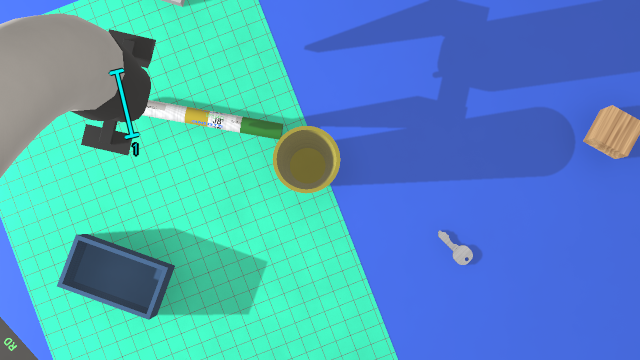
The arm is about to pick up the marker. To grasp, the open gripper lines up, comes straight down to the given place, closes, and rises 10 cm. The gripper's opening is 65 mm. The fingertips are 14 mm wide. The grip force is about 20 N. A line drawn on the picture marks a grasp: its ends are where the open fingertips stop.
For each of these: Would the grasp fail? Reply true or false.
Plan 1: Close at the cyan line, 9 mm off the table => true
